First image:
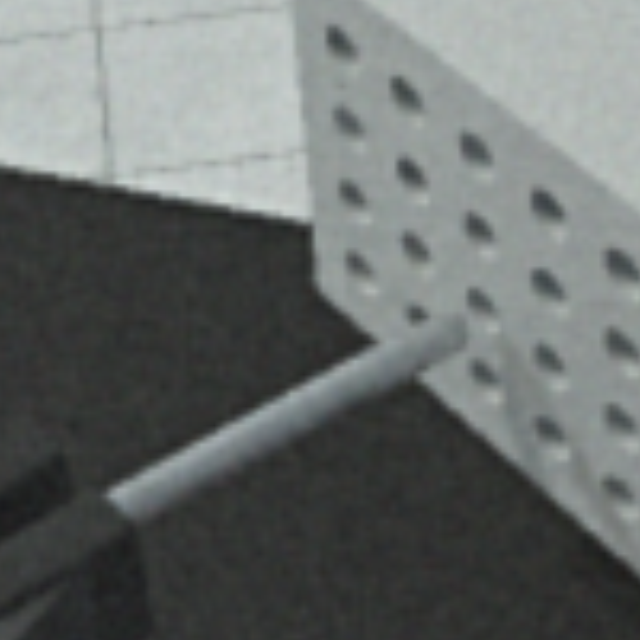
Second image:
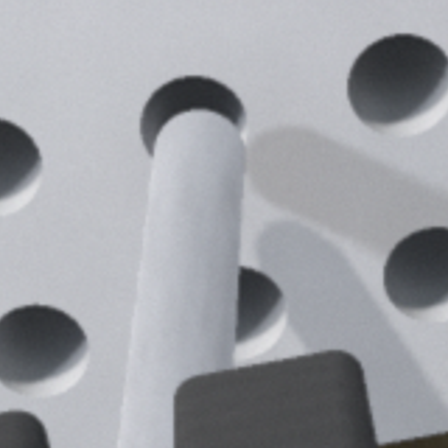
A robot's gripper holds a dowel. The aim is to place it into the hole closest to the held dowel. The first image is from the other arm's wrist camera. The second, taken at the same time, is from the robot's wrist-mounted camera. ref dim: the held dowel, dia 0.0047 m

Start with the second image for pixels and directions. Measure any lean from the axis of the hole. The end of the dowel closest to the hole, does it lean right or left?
It leans right.

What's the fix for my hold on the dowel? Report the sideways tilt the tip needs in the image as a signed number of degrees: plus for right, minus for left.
-2°
